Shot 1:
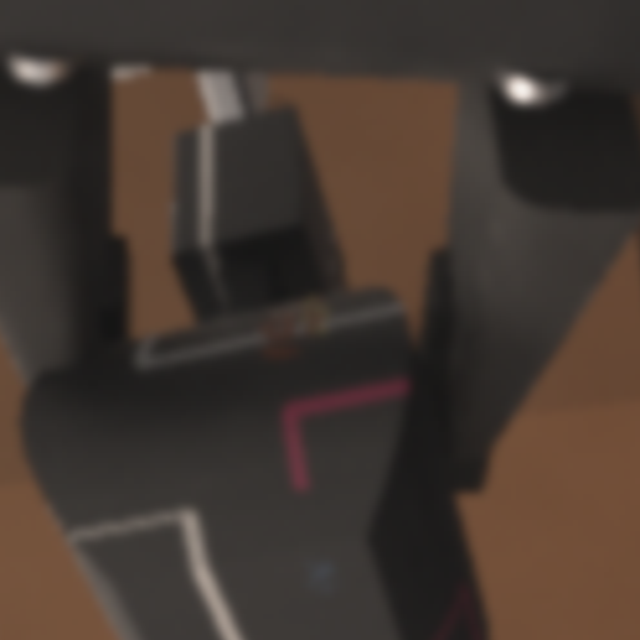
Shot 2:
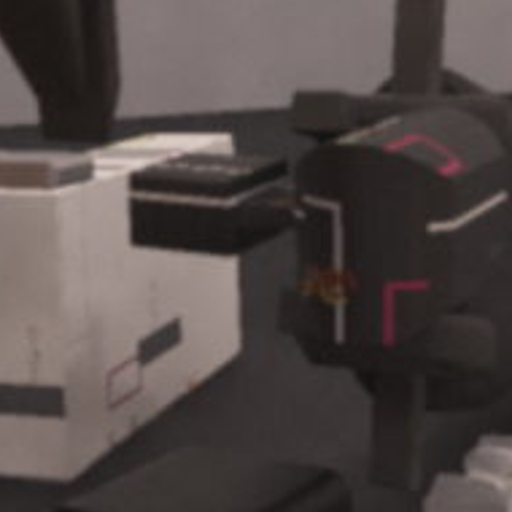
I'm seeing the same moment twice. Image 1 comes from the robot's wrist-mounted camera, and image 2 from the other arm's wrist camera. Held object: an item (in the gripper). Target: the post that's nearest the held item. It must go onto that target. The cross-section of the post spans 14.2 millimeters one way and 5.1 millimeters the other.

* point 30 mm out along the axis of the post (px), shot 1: (219, 285)
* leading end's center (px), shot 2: (161, 197)
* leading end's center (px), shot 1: (262, 200)
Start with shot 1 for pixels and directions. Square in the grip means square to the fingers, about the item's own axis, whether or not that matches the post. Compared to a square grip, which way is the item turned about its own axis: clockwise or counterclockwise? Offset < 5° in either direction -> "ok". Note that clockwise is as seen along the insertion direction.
counterclockwise
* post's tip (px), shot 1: (230, 113)
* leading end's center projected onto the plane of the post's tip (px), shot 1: (265, 106)
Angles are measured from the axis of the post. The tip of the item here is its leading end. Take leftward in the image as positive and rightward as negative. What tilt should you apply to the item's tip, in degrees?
-3°
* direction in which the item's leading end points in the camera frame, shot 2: [-0.87, -0.04, 0.50]
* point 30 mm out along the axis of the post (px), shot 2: (221, 176)
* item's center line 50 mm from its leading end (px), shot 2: (428, 222)
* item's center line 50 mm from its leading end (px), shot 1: (274, 570)
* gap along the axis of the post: 17 mm
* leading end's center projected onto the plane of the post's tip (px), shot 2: (78, 194)
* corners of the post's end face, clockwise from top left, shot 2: (58, 168), (94, 161), (94, 175), (59, 183)
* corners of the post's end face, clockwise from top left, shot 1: (207, 73), (229, 69), (252, 152), (230, 156)
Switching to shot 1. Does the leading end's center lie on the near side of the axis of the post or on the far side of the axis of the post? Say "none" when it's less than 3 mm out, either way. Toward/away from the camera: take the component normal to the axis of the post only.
none
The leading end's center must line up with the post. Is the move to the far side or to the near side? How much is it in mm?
far side, 1 mm
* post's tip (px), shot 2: (76, 171)
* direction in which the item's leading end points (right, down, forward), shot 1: [0.04, -0.70, 0.71]
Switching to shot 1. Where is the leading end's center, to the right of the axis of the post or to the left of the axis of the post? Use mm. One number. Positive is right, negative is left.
4
